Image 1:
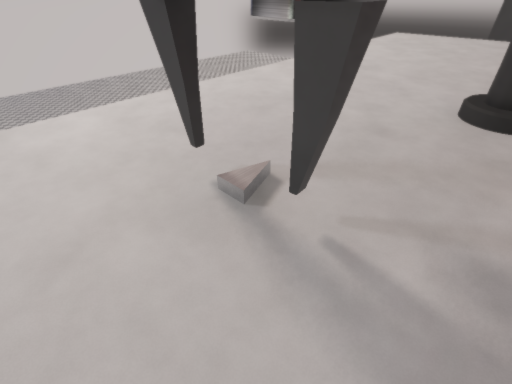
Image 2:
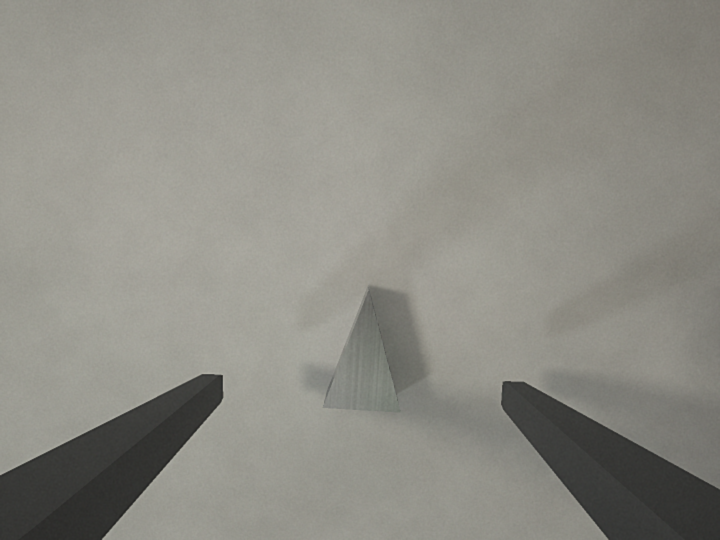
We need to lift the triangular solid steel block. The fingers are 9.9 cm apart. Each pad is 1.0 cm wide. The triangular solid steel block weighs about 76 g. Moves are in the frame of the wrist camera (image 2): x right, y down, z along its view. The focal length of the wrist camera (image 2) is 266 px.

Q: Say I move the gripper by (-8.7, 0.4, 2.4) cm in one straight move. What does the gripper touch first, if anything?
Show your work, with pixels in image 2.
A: Path of the gripper's tip: (361, 389) to (164, 373)
Height above the table: 2.2 cm to 0.0 cm
After 3.7 cm, a finger hits the triangular solid steel block at (396, 395).
Answer: The triangular solid steel block
